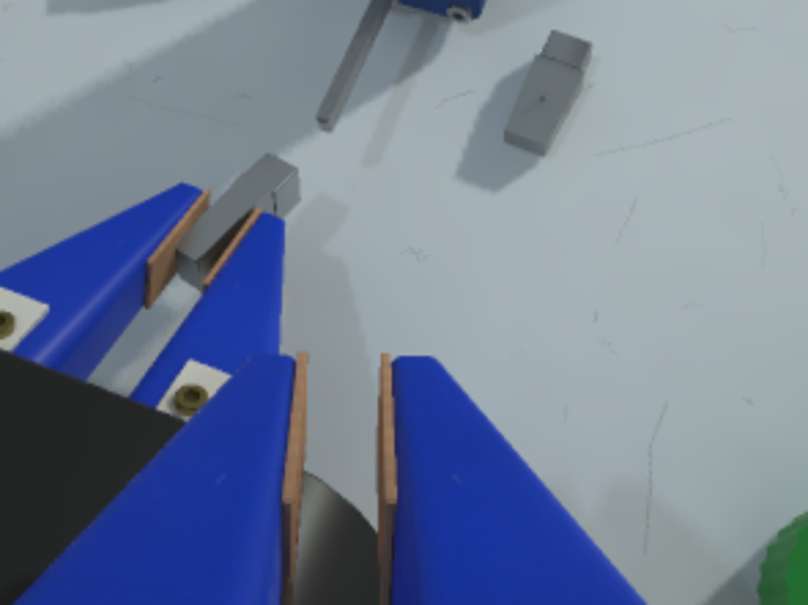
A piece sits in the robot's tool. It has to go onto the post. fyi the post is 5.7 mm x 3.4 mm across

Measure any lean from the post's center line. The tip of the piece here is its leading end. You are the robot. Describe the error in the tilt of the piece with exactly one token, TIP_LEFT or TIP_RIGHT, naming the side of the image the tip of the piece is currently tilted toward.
TIP_RIGHT
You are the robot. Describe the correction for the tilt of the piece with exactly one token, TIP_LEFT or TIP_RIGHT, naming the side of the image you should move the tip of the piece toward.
TIP_LEFT
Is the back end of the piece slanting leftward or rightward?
It slants leftward.
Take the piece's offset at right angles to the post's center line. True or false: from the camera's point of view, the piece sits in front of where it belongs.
False
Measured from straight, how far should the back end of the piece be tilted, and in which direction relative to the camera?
11°, away from the camera
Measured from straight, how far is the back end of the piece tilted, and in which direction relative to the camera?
11°, toward the camera
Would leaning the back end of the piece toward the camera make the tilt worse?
Yes
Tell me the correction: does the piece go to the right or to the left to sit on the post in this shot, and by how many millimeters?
To the right, 3.1 millimeters
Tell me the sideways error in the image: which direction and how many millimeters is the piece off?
Left, 3.1 mm
